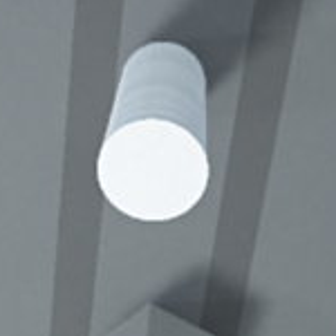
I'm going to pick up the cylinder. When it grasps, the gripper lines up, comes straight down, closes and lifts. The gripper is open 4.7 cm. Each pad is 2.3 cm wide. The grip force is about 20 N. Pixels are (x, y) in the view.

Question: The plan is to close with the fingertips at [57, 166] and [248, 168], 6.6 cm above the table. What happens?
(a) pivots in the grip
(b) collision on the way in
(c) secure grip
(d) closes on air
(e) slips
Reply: c
